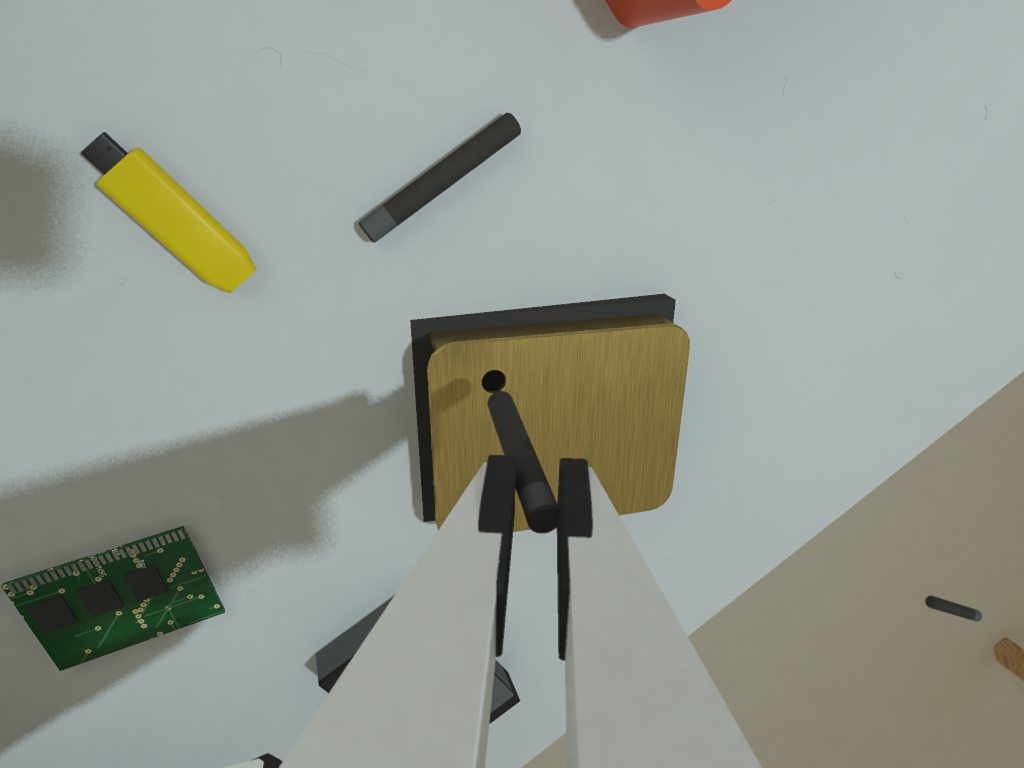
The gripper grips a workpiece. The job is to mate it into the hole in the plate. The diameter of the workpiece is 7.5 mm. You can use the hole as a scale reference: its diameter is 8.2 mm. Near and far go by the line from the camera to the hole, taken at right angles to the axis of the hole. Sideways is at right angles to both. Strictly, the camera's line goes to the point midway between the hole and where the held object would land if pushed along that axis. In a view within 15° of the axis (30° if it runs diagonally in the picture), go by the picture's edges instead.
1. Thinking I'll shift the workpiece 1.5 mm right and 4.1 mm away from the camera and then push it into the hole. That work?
No. Tilt the workpiece's rear end 4° right, pivoting on its tip. Then make that move, and slide it straight in.
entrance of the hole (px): (493, 381)
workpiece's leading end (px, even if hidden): (499, 401)
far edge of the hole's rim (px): (499, 391)
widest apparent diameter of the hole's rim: 25 px
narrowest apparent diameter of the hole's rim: 22 px
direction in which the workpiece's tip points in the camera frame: [-0.19, -0.42, 0.89]
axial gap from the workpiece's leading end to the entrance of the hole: 21.6 mm
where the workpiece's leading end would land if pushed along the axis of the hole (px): (484, 373)
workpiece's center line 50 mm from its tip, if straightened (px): (552, 495)
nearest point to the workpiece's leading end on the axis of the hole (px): (510, 409)
